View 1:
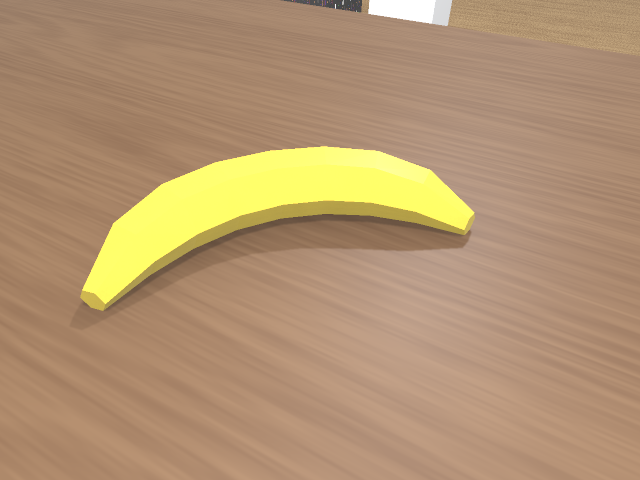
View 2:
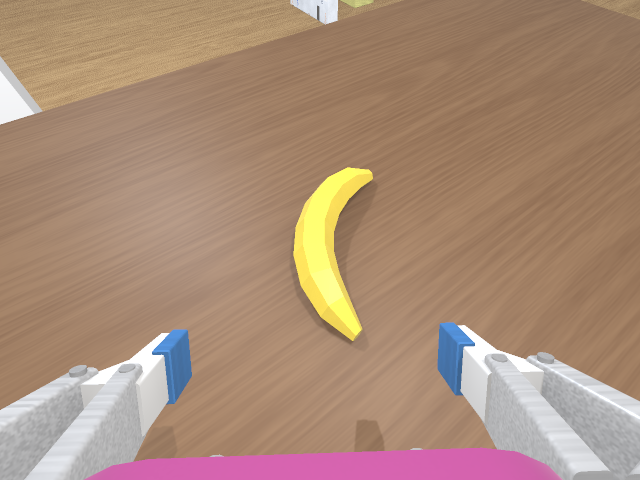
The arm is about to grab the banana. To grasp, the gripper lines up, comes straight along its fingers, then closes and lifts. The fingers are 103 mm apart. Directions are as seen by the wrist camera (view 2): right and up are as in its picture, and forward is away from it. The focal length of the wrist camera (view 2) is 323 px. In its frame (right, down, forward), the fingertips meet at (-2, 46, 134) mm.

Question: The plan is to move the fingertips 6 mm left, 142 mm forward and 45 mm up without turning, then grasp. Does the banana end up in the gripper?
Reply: Yes

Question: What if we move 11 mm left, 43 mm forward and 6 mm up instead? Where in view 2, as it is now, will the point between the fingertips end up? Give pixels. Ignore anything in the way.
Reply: (296, 312)

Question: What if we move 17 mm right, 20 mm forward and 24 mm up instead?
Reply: (352, 285)

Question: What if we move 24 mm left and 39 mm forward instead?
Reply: (272, 324)

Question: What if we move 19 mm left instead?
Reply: (269, 349)

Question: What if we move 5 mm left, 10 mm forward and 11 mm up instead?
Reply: (303, 318)

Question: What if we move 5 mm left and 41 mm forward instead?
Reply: (307, 324)

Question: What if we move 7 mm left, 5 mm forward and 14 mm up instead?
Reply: (299, 313)

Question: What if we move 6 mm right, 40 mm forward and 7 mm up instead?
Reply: (326, 311)
